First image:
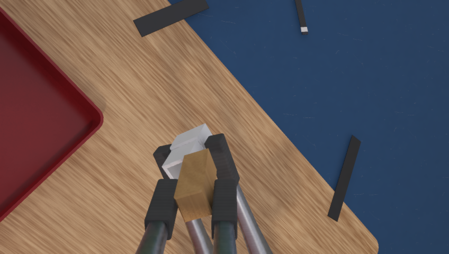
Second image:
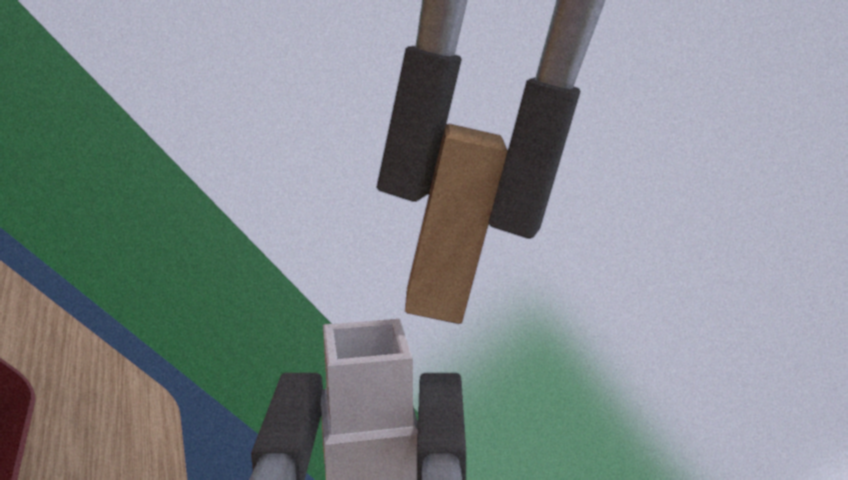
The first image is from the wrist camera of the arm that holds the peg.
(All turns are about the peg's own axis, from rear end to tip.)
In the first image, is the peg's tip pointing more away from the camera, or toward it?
away
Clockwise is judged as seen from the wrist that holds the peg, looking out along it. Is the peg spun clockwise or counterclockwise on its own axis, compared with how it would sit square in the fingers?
counterclockwise
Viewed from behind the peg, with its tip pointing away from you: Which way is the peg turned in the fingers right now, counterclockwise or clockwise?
counterclockwise
